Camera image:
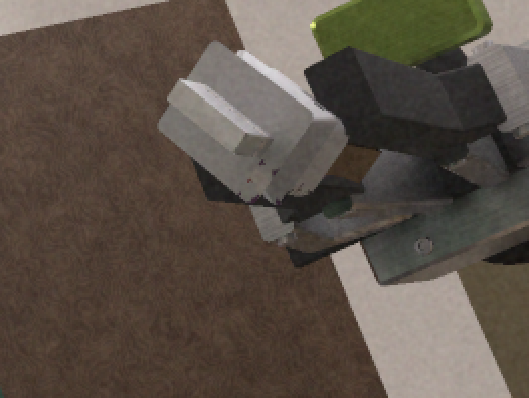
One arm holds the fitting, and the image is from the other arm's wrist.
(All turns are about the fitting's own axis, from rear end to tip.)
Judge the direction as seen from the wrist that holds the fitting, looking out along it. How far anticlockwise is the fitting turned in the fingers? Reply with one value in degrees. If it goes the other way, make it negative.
-29
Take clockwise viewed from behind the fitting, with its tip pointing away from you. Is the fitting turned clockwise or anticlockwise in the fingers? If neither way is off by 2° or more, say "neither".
Clockwise
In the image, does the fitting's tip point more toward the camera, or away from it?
Toward
